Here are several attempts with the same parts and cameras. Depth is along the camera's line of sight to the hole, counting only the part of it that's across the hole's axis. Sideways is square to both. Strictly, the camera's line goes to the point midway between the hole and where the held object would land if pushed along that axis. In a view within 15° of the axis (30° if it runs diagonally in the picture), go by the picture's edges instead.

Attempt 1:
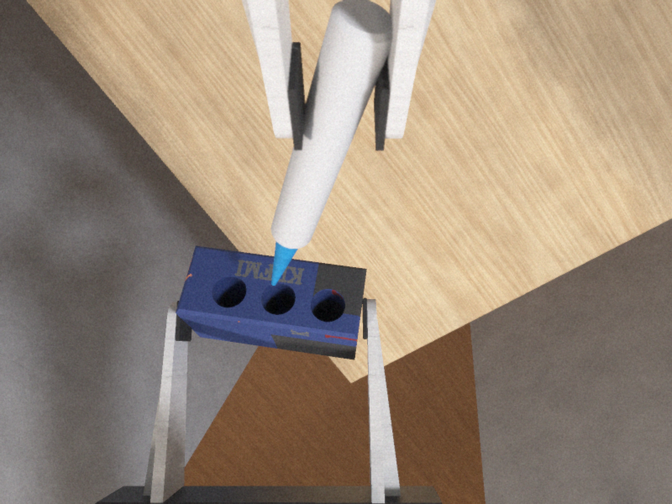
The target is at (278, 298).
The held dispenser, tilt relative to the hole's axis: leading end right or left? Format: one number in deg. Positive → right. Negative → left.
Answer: -17.5

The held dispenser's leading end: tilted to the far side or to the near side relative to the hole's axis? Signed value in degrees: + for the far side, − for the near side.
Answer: -1.7
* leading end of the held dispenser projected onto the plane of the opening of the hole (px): (281, 304)
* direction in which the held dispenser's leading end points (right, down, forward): [-0.27, 0.52, 0.81]

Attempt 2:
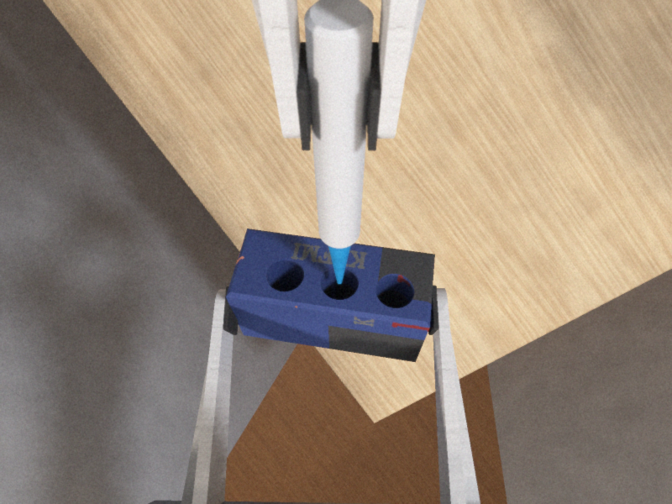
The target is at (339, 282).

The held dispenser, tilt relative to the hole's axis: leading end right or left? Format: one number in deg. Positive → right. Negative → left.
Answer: 0.0

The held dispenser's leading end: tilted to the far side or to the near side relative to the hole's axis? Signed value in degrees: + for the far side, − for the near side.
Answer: 0.0
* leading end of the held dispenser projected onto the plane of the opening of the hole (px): (339, 282)
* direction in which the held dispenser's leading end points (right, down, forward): [0.01, 0.52, 0.86]

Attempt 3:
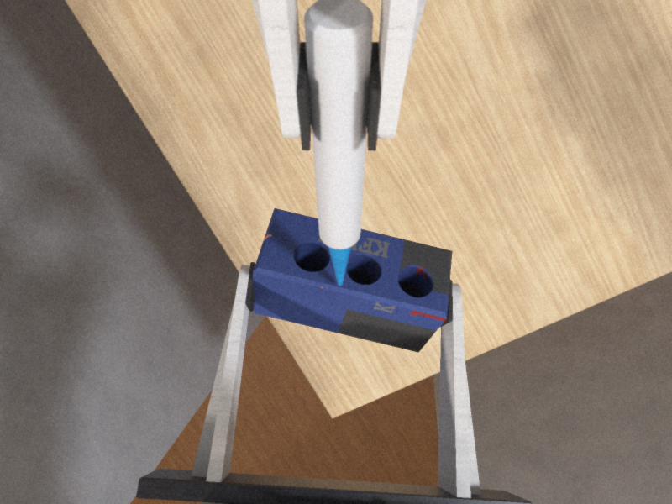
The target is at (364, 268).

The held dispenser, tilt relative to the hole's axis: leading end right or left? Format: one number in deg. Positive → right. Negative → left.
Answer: 7.9
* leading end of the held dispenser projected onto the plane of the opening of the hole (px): (339, 287)
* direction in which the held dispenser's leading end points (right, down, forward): [0.01, 0.52, 0.85]

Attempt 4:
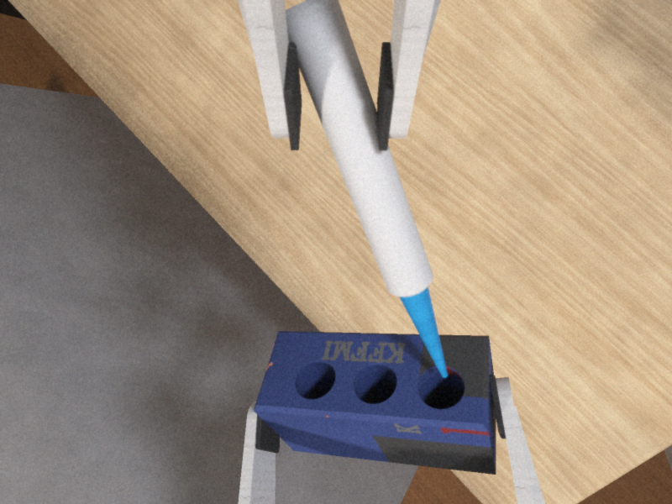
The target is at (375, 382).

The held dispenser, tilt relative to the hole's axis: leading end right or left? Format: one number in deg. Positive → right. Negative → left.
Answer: 0.4

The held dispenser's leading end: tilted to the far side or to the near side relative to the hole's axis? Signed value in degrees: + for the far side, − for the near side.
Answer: -21.1
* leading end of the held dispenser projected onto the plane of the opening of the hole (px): (446, 381)
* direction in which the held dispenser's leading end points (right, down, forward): [0.36, 0.84, 0.41]

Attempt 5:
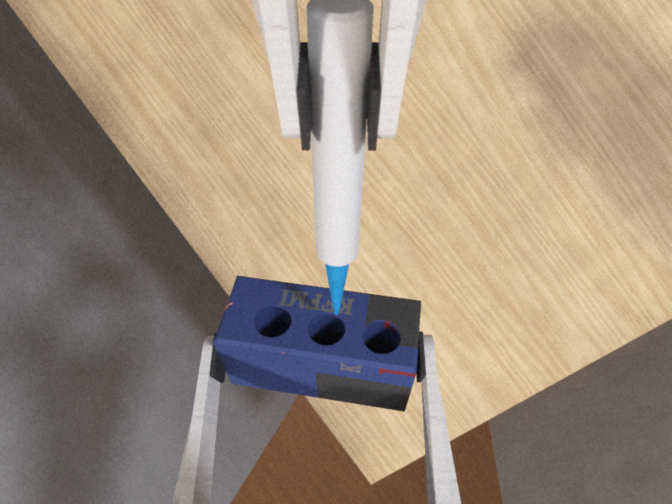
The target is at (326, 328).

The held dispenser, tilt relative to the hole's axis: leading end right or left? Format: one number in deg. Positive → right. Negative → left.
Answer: -0.8

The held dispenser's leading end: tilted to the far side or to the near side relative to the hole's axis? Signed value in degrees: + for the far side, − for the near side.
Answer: -2.6
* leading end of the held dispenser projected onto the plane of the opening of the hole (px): (336, 328)
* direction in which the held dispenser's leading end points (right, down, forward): [-0.01, 0.65, 0.76]

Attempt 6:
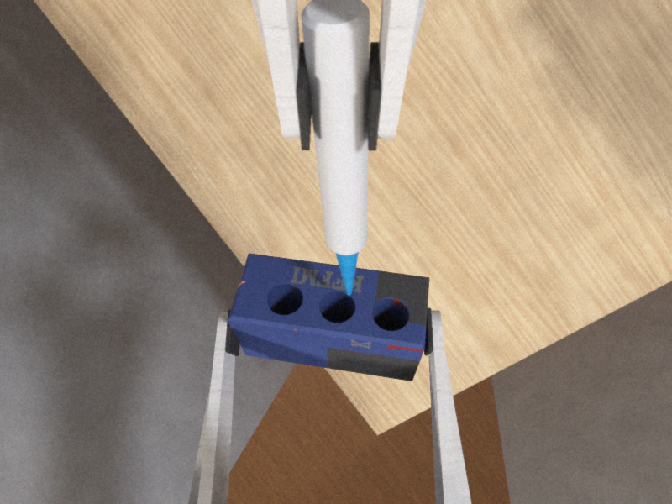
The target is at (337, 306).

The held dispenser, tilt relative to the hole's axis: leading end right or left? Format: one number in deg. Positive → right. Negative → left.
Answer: 1.6

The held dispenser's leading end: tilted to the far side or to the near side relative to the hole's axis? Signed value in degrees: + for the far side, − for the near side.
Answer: -2.5
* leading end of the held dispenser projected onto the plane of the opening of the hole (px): (349, 306)
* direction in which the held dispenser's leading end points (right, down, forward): [0.05, 0.56, 0.82]

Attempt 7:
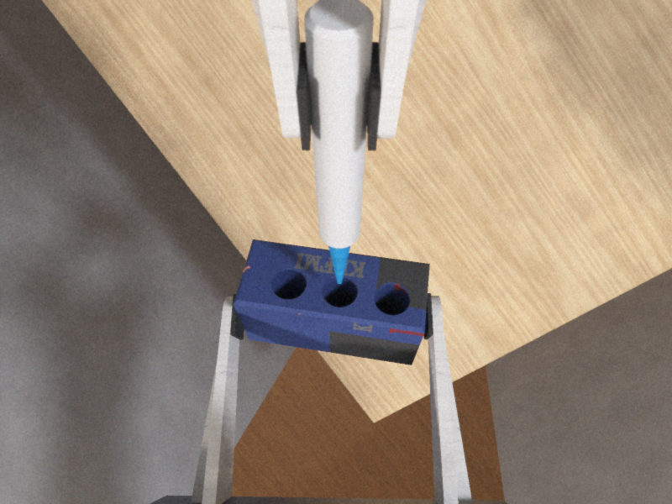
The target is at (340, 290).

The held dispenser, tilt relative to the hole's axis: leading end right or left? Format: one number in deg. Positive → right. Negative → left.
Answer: 0.0

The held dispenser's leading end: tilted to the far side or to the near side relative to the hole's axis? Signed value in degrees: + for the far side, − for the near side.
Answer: 0.0
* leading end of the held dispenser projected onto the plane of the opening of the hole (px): (339, 296)
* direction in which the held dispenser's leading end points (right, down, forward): [0.01, 0.52, 0.86]

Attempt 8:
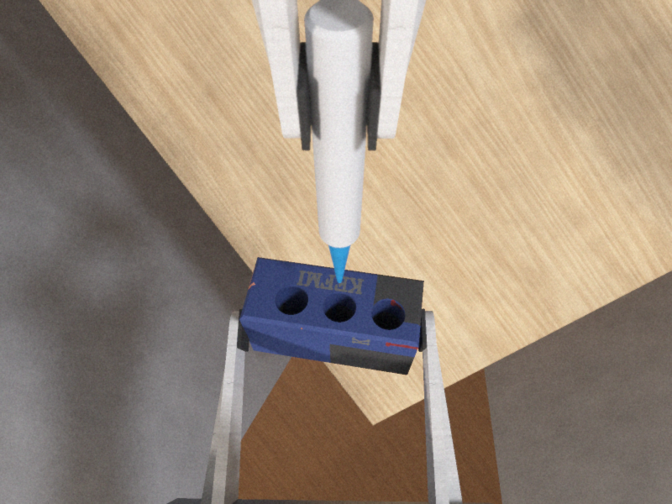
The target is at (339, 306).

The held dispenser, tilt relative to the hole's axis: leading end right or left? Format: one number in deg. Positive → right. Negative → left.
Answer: 0.0

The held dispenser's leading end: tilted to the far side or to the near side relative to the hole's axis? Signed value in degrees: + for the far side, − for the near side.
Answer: 0.3
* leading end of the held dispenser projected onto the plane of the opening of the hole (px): (339, 311)
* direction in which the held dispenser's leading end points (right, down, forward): [0.01, 0.51, 0.86]
